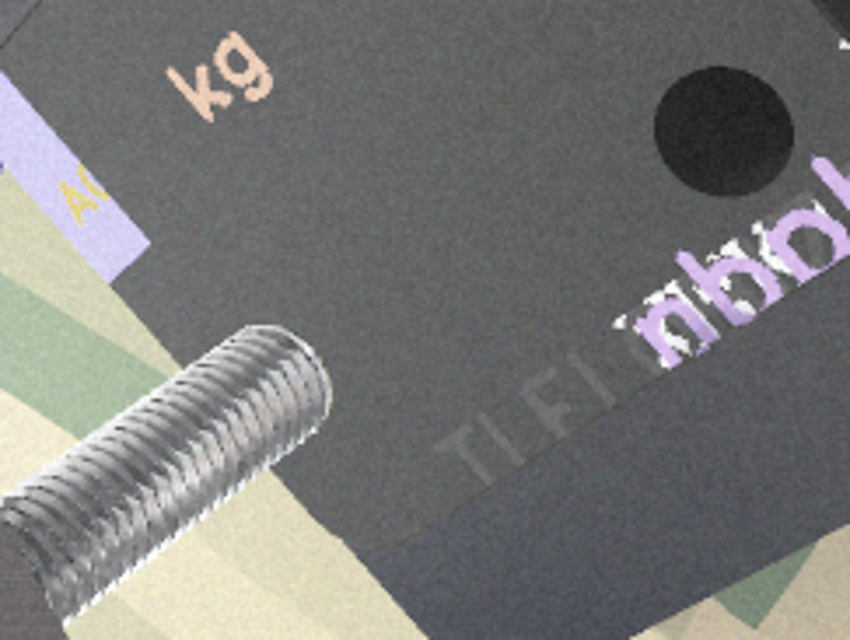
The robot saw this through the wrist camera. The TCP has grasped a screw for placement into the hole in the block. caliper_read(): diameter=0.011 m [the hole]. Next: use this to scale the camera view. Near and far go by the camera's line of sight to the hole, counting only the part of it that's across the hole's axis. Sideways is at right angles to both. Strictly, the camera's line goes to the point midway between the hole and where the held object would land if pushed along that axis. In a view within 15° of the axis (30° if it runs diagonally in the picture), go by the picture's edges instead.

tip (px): (280, 378)
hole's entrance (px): (722, 133)
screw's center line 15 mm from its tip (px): (167, 461)
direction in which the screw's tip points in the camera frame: [0.65, -0.45, 0.61]
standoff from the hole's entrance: 32.2 mm
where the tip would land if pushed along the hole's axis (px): (455, 209)
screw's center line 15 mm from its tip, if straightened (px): (183, 472)
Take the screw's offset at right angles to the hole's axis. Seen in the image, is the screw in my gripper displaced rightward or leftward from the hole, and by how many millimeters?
Leftward, 11.5 mm
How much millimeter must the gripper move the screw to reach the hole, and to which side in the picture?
11.5 mm to the right
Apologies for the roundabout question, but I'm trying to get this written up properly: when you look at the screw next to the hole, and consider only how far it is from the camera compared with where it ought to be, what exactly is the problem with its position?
It's too far from the camera
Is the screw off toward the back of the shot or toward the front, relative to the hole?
Toward the back
